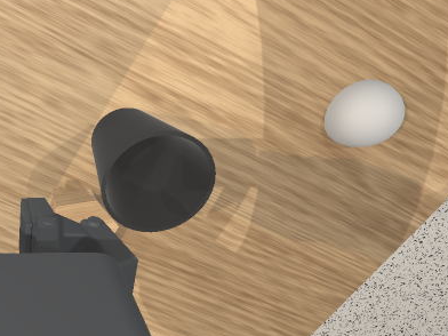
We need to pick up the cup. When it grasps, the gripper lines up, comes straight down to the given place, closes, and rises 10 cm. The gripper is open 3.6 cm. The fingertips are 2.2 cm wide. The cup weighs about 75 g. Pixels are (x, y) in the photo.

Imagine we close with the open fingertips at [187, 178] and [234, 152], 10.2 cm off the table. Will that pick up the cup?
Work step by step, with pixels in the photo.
Way in: clear.
Between the pads: nothing. They close 0.9 cm short of it.
Answer: No
